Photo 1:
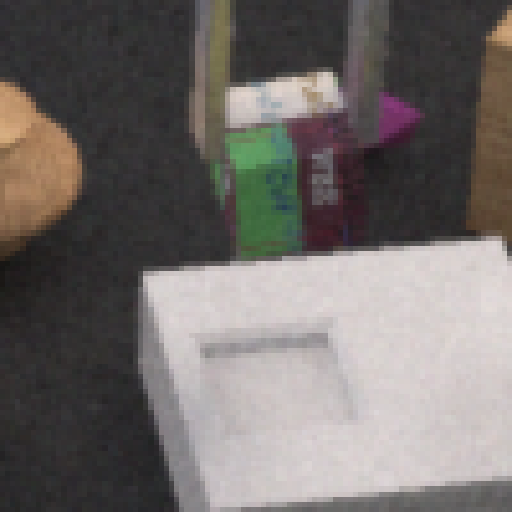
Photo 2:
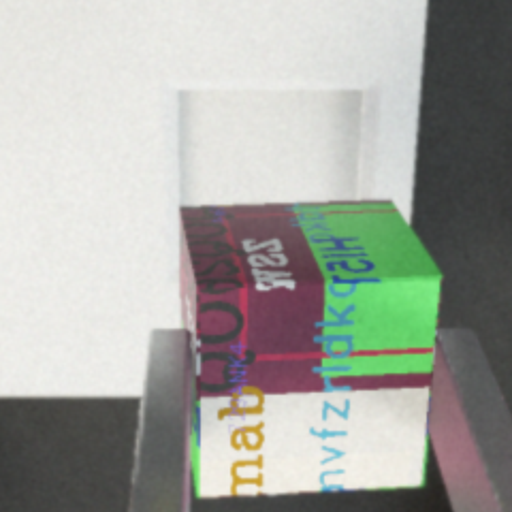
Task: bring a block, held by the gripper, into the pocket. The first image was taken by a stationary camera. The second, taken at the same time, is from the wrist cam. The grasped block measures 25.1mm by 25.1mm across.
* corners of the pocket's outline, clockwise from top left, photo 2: [176, 93], [367, 93], [356, 271], [179, 271]
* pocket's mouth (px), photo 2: [269, 185]
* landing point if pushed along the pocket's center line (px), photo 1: [278, 373]
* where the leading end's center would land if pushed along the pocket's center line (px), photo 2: [268, 190]
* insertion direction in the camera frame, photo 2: [0.00, -0.47, 0.88]
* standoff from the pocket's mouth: 41.8 mm
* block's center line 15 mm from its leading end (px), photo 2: [302, 354]
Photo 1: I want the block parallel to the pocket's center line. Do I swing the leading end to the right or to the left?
left
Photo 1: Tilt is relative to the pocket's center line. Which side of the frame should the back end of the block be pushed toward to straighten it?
Right
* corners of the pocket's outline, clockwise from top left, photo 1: [198, 338], [329, 324], [361, 415], [226, 429]
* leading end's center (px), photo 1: [289, 214]
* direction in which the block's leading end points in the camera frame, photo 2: [-0.10, -0.48, 0.87]
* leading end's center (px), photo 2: [282, 300]
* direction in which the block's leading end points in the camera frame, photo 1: [0.09, 0.80, 0.59]
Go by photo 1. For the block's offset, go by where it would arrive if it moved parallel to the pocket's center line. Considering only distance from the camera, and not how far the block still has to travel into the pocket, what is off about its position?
It is too far from the camera
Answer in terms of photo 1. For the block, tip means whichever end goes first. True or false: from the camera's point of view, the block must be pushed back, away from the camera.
False
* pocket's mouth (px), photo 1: [278, 376]
